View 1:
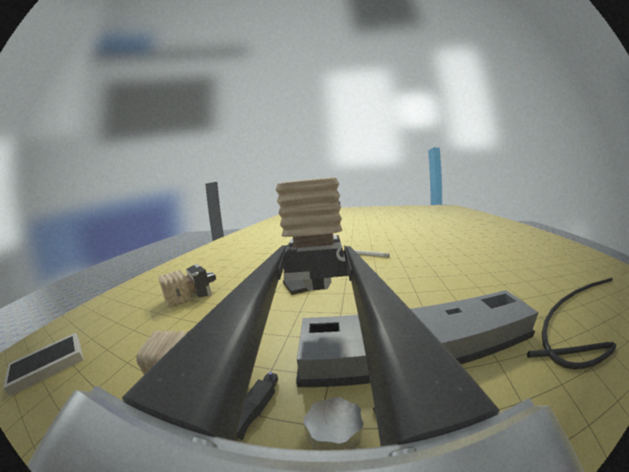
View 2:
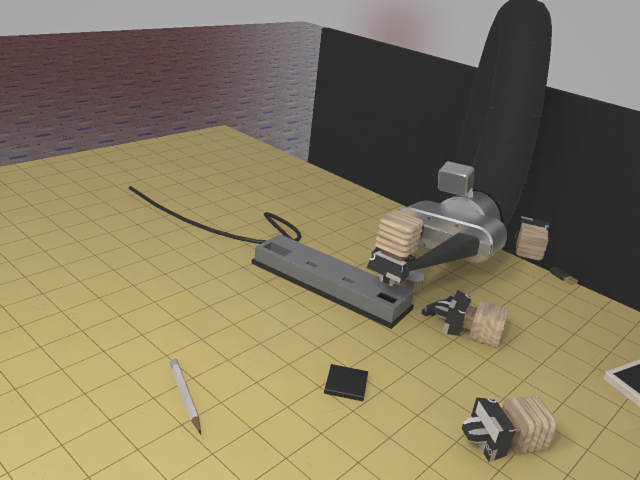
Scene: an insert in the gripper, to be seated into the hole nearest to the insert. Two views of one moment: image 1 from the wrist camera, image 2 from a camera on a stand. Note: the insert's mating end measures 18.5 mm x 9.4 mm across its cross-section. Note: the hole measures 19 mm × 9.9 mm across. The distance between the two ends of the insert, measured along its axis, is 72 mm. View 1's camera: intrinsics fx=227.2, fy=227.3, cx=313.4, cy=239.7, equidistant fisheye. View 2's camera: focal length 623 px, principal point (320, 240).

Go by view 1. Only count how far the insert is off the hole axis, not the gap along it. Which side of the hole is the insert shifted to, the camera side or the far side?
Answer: The far side, 11.8 mm.
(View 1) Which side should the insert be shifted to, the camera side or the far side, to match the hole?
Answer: The camera side, 11.8 mm.
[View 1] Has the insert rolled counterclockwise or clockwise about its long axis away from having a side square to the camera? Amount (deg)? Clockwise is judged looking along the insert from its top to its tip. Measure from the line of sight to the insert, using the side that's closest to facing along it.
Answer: 3 degrees clockwise
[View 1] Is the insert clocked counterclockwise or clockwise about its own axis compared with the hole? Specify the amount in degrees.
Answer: 0 degrees
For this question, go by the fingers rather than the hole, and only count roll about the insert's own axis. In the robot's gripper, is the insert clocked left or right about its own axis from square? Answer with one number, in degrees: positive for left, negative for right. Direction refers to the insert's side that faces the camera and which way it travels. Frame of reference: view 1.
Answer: 0
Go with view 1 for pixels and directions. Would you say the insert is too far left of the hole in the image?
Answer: Yes
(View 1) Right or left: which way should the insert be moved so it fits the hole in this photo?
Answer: right
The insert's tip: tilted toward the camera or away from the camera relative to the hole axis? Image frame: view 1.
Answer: away
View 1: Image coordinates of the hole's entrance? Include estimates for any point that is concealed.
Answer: (324, 327)
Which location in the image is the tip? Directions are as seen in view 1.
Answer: (318, 287)
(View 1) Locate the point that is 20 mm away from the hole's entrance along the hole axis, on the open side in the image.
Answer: (322, 302)
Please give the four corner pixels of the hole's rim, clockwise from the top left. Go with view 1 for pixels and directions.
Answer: (310, 324), (337, 322), (338, 330), (310, 332)
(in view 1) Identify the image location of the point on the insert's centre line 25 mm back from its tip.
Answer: (315, 253)
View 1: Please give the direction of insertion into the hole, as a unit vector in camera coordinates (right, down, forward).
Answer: [0.07, 0.97, 0.23]
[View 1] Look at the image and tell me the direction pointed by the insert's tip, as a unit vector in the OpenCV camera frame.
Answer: [0.09, 0.96, 0.28]
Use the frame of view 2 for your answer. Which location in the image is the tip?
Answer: (387, 282)
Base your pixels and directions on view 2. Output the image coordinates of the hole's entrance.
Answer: (387, 297)
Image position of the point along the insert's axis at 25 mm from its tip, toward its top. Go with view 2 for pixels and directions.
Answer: (392, 261)
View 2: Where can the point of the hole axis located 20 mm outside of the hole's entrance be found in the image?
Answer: (390, 281)
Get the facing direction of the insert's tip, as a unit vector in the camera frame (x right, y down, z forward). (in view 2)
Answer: [-0.15, 0.89, 0.43]
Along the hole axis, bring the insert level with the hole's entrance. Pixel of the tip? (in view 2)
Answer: (383, 303)
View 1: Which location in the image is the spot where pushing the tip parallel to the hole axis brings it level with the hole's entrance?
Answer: (320, 318)
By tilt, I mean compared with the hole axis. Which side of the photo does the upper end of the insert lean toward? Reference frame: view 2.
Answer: The right.
